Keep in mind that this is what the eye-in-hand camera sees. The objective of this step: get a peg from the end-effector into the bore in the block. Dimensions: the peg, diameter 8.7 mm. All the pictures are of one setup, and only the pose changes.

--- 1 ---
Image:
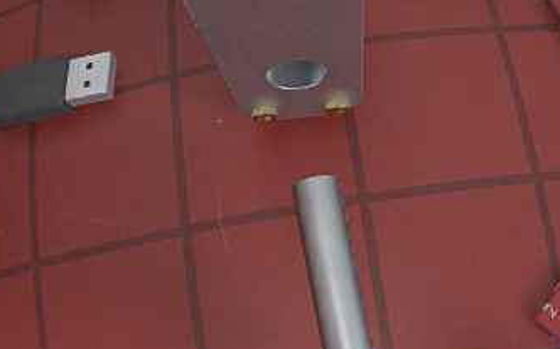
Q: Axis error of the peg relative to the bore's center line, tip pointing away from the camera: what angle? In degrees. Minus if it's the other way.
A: 1
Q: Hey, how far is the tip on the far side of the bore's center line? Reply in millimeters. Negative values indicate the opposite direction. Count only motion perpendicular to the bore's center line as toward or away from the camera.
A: -1.5
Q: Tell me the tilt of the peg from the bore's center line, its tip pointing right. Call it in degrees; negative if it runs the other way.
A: -7

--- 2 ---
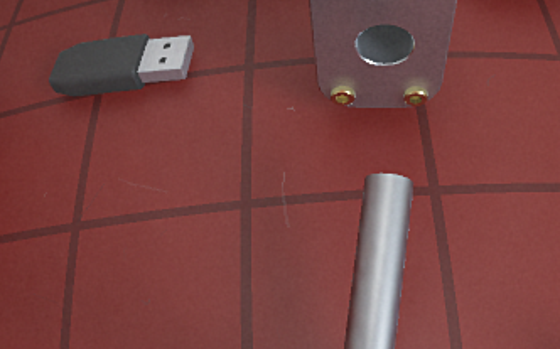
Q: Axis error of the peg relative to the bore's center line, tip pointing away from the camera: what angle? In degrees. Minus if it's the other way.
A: -14
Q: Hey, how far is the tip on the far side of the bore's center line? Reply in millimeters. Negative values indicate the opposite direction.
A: 4.6
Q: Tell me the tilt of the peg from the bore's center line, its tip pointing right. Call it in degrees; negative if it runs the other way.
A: 8

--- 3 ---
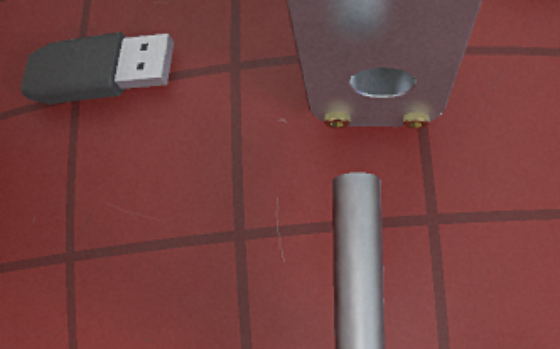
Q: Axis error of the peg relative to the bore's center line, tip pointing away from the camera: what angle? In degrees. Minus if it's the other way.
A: 1
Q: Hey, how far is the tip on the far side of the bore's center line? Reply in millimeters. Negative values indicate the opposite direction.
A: 5.9
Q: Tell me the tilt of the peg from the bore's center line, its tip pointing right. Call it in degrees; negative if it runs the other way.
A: -1

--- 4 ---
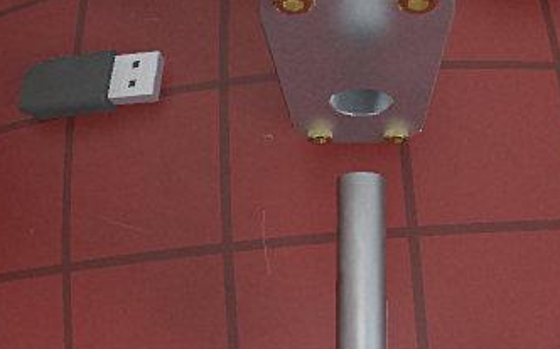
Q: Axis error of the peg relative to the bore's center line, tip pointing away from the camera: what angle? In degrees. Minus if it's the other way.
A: 0
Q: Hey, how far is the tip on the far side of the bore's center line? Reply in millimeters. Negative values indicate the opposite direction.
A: 0.0
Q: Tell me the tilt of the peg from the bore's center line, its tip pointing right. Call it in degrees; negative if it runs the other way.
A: 0

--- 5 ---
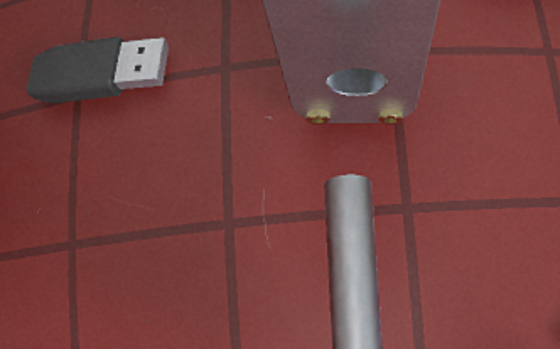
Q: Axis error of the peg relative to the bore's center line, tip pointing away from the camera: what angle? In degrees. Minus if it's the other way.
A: 5
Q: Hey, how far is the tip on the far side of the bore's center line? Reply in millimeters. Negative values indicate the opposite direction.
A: -0.1
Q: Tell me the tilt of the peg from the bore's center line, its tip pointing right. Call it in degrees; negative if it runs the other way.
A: -3

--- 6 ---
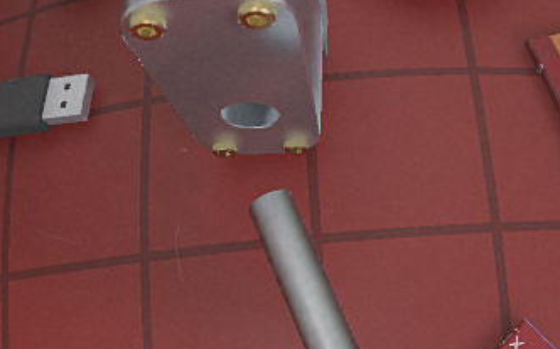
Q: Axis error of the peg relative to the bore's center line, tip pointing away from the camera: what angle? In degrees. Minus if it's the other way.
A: 10
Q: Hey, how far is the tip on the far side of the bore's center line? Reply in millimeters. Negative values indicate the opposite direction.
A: 0.1
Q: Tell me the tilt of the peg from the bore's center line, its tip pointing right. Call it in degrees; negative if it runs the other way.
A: -22

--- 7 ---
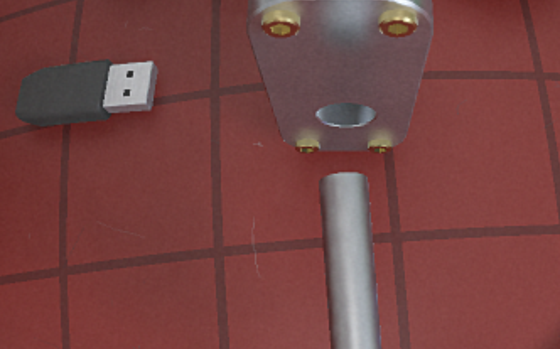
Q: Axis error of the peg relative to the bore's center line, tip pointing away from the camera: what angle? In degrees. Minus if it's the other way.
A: 0
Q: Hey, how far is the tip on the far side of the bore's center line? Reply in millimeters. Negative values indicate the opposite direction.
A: -5.8
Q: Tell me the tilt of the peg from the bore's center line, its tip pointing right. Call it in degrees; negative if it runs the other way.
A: -5

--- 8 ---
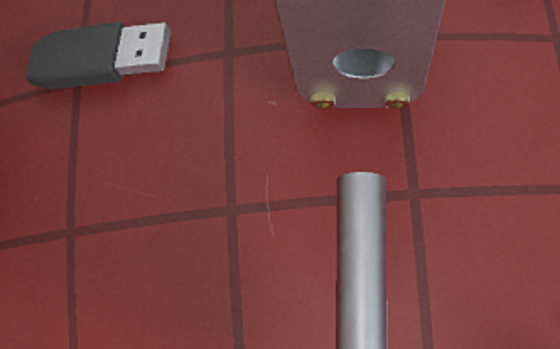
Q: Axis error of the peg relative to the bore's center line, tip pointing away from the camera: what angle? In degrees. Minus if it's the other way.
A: 0
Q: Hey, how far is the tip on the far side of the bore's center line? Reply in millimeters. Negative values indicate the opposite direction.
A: -0.3
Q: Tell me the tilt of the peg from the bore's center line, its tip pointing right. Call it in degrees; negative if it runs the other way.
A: 0
